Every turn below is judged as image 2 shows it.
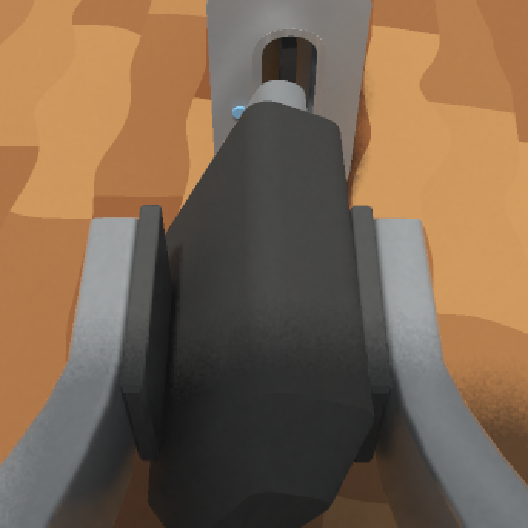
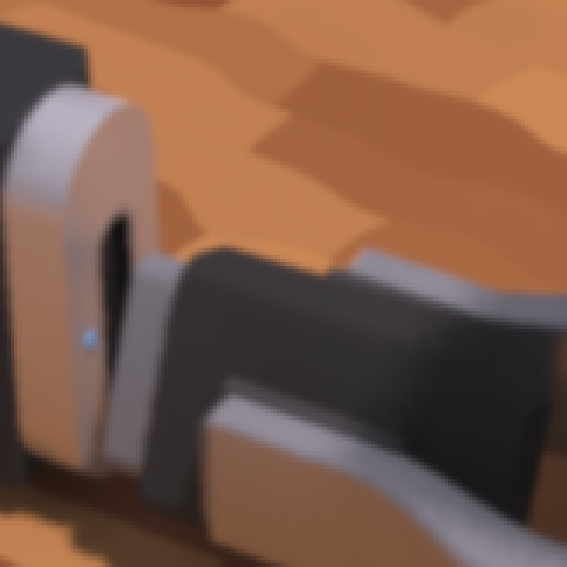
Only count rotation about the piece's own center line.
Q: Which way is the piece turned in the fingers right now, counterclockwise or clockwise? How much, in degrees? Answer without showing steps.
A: clockwise, 25.2°

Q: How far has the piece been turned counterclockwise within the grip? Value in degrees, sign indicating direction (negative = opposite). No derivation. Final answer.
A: -25.2

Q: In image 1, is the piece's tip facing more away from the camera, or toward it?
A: away
